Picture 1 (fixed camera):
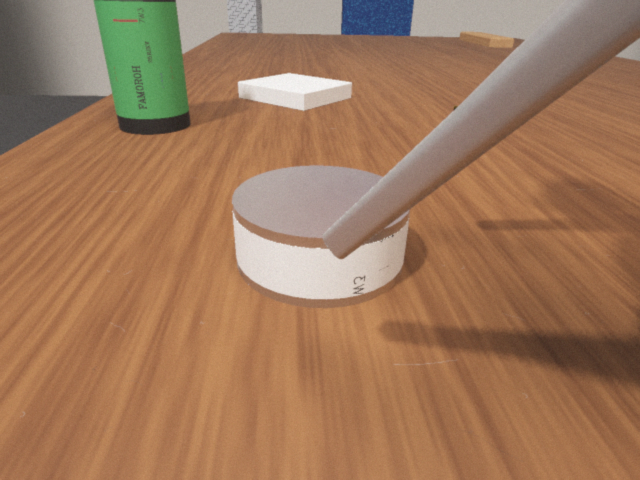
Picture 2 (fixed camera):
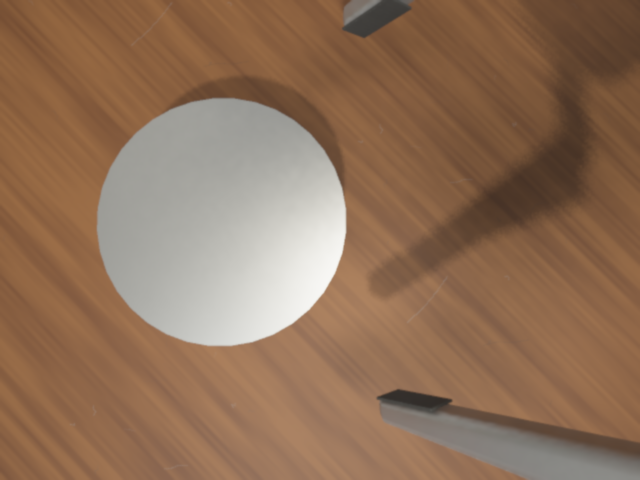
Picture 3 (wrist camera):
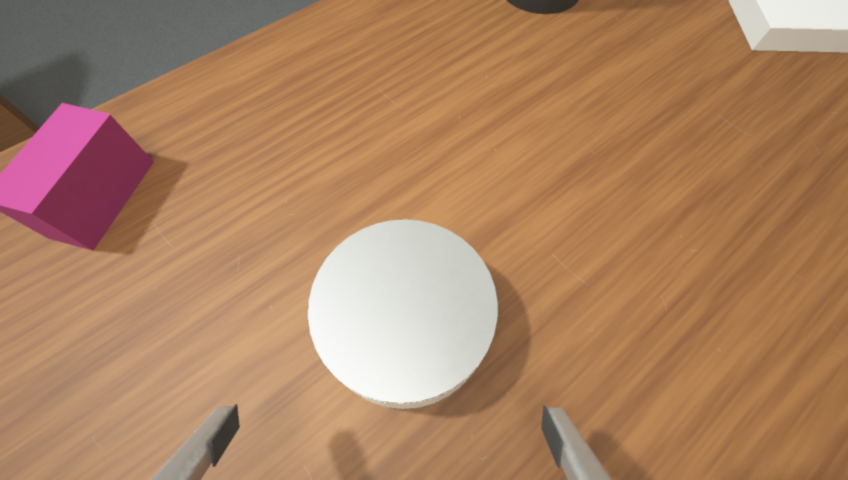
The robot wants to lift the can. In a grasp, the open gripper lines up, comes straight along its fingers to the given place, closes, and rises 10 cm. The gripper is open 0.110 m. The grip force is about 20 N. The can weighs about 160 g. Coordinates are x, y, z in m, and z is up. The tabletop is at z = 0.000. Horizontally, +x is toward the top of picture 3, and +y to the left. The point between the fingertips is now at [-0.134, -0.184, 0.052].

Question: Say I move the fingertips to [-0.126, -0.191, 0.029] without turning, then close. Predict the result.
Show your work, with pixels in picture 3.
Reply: Open fingertips: [281, 397] and [541, 398]
Their height above the table: 0.029 m
Way in: clear.
The fingers overlap it by 0.006 m from their tips.
They only catch its edge, so the first finger pushes it aside.
Answer: A finger catches its edge, and pushes it aside.

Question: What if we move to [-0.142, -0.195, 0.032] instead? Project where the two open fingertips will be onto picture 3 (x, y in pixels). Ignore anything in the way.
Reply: [282, 439] and [557, 440]

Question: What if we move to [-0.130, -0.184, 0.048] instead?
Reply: [245, 404] and [537, 405]

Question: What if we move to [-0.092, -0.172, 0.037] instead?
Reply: [244, 313] and [495, 315]

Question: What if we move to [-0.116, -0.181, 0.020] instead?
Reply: [268, 377] and [512, 379]

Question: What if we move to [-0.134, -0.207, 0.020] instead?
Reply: [321, 420] and [575, 421]

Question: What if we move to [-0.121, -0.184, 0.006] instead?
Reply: [281, 391] and [512, 393]

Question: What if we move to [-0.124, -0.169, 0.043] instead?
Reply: [214, 389] and [494, 390]

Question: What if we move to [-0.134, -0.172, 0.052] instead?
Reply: [205, 415] and [508, 416]
